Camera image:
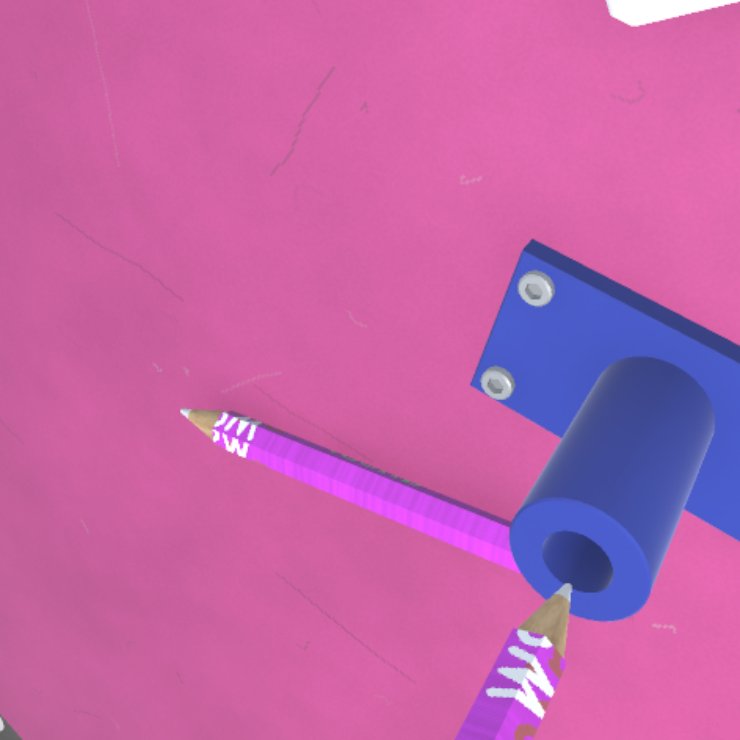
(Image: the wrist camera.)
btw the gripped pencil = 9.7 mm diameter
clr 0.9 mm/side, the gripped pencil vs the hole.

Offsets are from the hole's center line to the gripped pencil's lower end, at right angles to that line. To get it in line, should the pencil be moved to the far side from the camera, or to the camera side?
To the far side from the camera, 0.9 mm.

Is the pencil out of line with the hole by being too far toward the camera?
Yes

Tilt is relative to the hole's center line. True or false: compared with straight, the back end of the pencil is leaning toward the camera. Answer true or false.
false

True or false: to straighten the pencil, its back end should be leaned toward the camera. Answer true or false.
true

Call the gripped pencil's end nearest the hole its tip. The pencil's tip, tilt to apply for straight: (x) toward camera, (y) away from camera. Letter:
y
